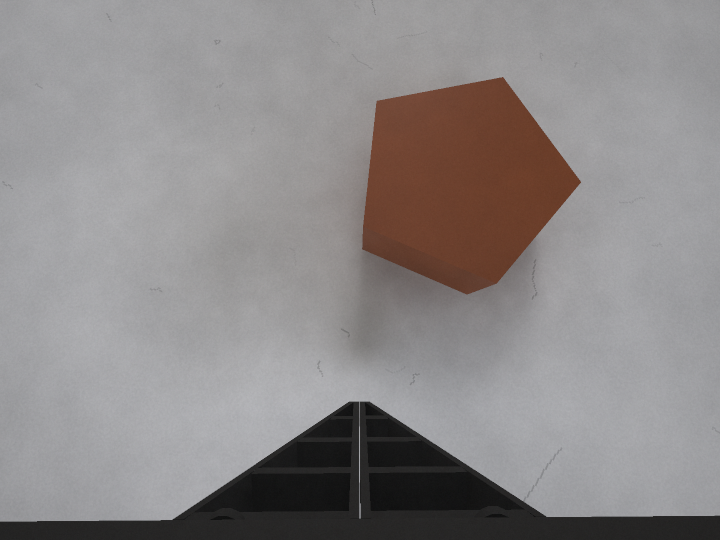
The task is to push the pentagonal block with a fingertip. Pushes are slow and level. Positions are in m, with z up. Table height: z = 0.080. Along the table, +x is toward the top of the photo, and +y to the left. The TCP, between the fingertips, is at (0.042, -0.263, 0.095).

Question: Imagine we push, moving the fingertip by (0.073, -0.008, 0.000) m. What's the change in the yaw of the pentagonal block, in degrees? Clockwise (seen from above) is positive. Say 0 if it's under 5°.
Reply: 30

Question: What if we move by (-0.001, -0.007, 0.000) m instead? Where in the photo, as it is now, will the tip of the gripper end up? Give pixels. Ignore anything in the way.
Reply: (384, 416)
